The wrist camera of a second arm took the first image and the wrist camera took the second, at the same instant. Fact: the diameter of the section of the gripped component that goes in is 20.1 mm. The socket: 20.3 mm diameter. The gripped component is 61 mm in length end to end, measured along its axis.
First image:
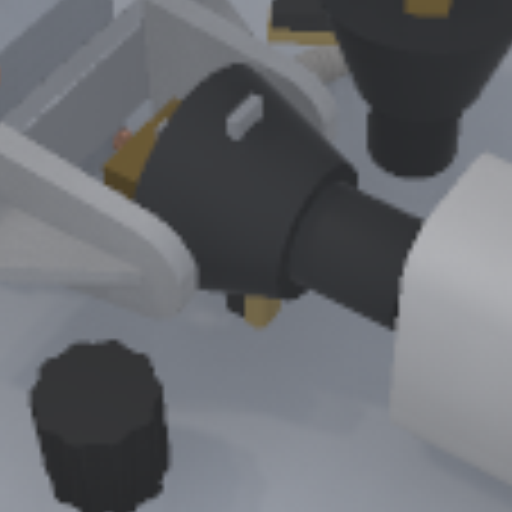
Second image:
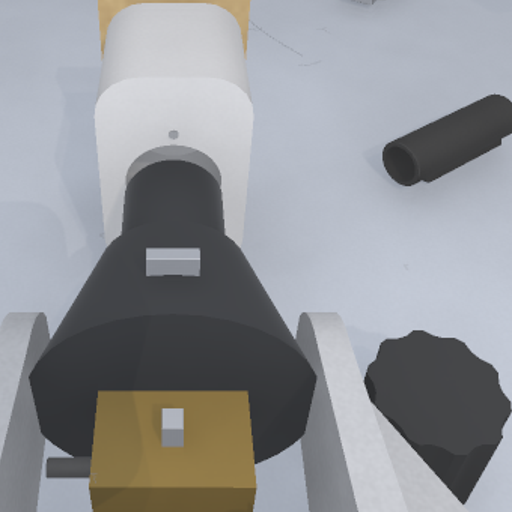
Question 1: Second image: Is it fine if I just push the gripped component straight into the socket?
Yes. It's lined up and straight, so push it straight in.
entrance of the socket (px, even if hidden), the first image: (440, 291)
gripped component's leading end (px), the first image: (420, 281)
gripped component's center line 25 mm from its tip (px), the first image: (300, 223)
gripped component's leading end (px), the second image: (173, 195)
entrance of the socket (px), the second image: (173, 182)
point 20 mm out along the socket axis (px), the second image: (173, 253)
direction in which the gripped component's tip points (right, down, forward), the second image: [0.00, -0.61, 0.79]
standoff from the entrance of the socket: 4.0 mm
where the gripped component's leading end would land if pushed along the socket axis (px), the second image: (173, 182)
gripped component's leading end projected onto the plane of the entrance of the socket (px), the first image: (440, 291)
